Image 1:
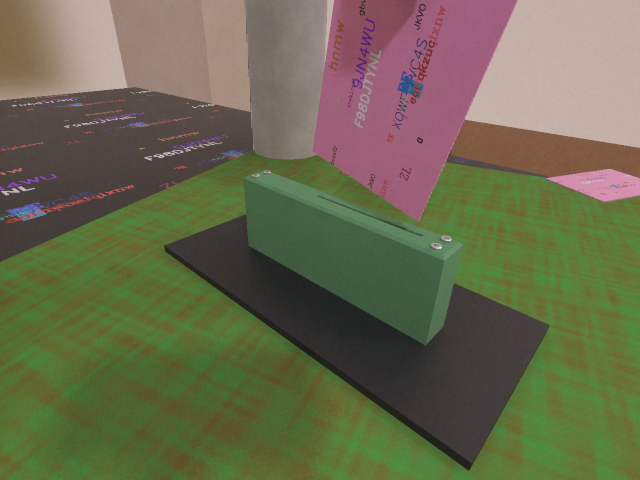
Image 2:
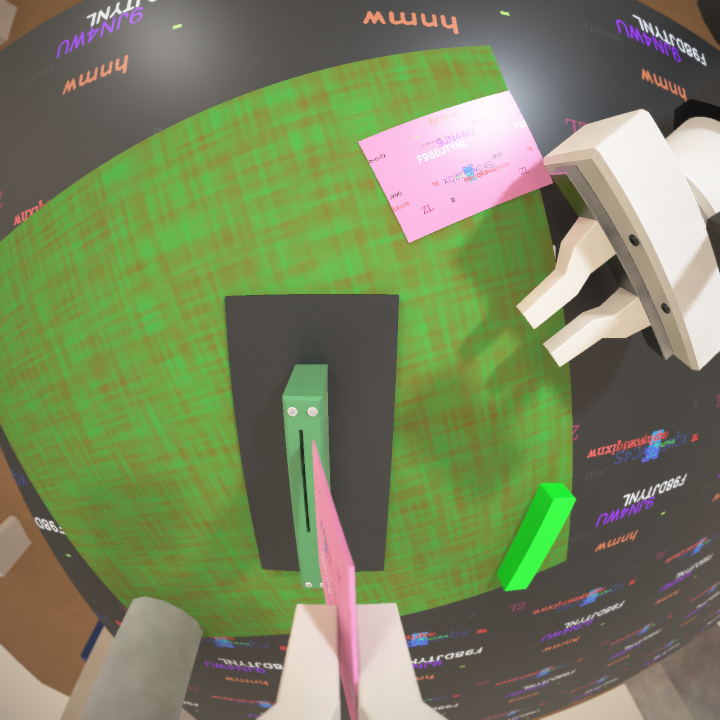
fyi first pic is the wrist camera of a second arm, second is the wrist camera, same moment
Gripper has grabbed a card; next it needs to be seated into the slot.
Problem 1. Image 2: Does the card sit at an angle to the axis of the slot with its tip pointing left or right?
left
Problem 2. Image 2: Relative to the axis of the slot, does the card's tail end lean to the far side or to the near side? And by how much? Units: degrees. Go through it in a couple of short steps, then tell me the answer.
Tip at [316, 507]
50 mm back along its center line: [331, 579]
If it were straight, that would be at [307, 614]
The difference has a component of 30.1 px to the near side
At about 2.05 px/mm, that's 30.1 / 2.05 = 14.7 mm
Its tail end leans asin(14.7 / 50) = 17° that way, so its tip points to the far side
So: near side, 17 degrees
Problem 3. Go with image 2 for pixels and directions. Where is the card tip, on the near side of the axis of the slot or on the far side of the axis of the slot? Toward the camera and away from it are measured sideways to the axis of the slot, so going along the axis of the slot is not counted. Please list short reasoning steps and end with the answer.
Image 2: tip at [316, 507], slot at [304, 486]
Image 1: tip at [361, 183], slot at [364, 213]
Let g be the gap along the axis, d the offset away from image 2's camera, and s the offset to the right in image 2
s ≈ 5.8 mm
In image 2 it looks 7.3 mm out along the axis: 0.6 g + 0.8 d - 0.02 s = 7.3
In image 1 it looks 11.4 mm out along the axis: 0.91 g + 0.29 d - 0.31 s = 11.4
Solving: g = 15.2 mm, d = -2.1 mm
So: near side
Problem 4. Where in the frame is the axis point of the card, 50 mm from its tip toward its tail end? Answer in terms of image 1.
[397, 52]
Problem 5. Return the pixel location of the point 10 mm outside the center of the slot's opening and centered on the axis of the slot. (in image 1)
[366, 191]
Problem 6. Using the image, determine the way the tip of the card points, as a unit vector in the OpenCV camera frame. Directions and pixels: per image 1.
[-0.14, 0.68, 0.72]
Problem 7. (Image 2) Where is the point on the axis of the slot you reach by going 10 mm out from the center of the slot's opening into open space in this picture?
[302, 501]
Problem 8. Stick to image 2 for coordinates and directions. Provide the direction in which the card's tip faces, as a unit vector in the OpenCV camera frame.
[-0.19, -0.01, 0.98]
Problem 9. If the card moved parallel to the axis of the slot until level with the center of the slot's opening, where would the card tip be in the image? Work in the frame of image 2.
[318, 484]
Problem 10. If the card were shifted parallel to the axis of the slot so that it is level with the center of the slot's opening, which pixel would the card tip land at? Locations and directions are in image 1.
[358, 218]
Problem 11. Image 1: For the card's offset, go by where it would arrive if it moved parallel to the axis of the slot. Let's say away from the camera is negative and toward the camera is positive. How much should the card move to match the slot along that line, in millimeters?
-5.8 mm
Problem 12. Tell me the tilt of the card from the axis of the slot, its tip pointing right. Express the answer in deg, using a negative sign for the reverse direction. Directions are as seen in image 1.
-8
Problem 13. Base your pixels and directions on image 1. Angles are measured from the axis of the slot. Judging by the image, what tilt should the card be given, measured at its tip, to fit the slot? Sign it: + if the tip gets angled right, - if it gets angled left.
8°
